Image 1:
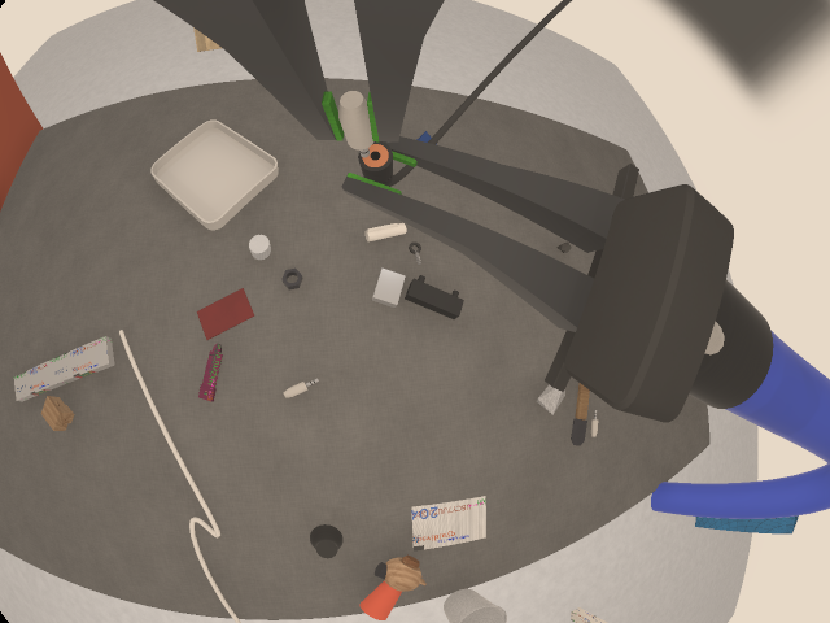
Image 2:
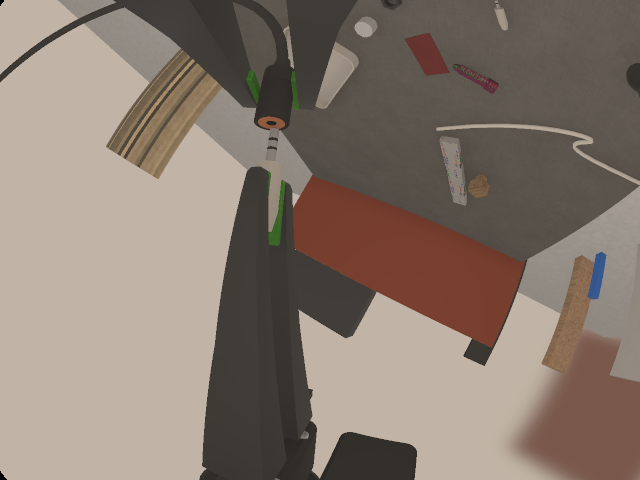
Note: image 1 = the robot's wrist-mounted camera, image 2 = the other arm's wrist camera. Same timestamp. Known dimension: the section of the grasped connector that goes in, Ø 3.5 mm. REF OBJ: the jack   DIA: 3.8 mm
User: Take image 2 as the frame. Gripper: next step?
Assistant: Shift the grasped connector 1.6 mm to the left and 3.4 mm toward the viewer. Then guide it straight in.
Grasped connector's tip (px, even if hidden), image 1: (365, 153)
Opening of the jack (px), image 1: (375, 155)
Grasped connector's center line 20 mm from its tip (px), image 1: (359, 129)
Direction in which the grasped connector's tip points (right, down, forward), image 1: [-0.06, -0.07, 1.00]
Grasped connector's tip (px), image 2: (274, 128)
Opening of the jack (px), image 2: (271, 123)
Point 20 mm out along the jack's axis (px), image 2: (263, 176)
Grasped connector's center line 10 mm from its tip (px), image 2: (271, 153)
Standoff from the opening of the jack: 0.5 mm
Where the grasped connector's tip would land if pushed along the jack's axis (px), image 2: (275, 127)
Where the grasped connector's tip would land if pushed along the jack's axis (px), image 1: (365, 154)
